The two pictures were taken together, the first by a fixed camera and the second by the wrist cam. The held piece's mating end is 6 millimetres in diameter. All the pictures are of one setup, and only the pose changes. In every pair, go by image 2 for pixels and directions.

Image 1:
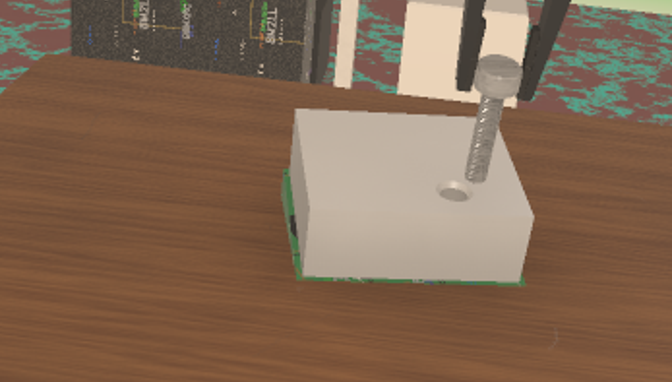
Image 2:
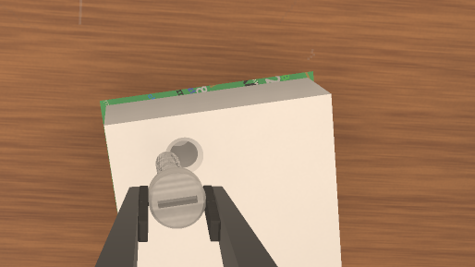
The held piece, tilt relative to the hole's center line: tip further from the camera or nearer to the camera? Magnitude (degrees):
6° further

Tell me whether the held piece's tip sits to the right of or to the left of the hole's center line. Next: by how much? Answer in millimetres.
4.6 mm left

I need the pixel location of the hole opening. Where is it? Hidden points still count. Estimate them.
(184, 155)

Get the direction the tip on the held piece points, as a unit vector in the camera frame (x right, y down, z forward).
[-0.04, -0.15, 0.99]

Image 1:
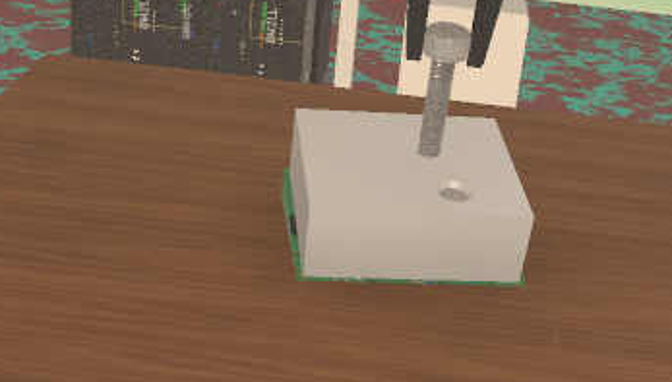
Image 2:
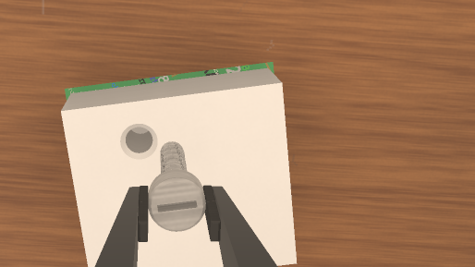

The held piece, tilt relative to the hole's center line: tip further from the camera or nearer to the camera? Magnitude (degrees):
0°

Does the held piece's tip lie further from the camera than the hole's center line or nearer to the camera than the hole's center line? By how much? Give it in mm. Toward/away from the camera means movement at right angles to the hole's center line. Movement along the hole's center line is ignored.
0.5 mm nearer

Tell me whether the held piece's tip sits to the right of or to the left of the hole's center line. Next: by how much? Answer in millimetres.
8.4 mm right

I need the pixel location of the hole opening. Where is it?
(139, 141)

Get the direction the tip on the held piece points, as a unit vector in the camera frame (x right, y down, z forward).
[0.00, -0.25, 0.97]

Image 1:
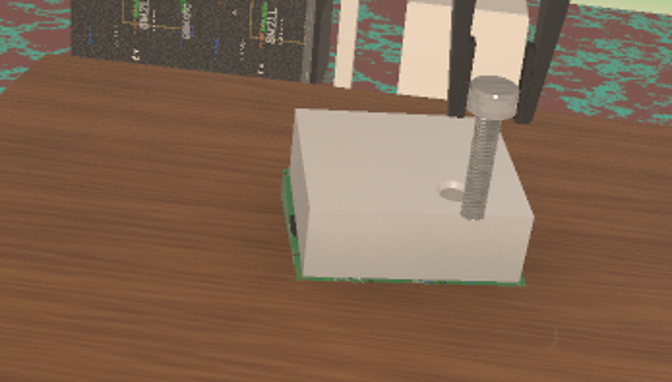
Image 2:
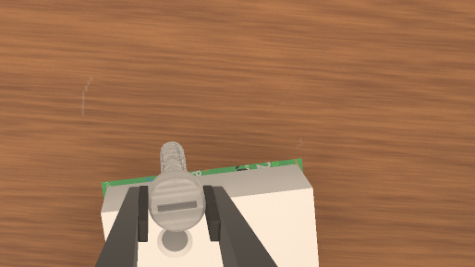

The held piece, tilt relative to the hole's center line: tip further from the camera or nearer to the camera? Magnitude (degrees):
1° nearer

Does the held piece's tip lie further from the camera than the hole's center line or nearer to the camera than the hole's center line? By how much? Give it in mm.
29.3 mm nearer

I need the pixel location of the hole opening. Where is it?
(174, 241)

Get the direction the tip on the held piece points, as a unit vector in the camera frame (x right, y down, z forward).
[0.00, -0.25, 0.97]

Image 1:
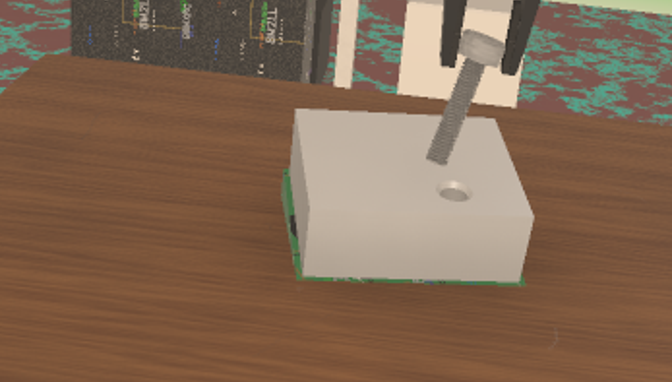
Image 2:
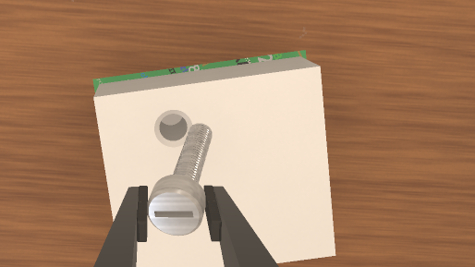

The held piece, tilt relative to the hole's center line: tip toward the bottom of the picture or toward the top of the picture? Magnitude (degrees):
15° up

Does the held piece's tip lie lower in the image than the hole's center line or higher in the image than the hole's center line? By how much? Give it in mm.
0.9 mm higher

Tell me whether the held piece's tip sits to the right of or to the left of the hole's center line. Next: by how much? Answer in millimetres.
6.2 mm right

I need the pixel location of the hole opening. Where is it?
(173, 128)

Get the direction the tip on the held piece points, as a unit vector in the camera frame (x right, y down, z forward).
[0.22, -0.44, 0.87]
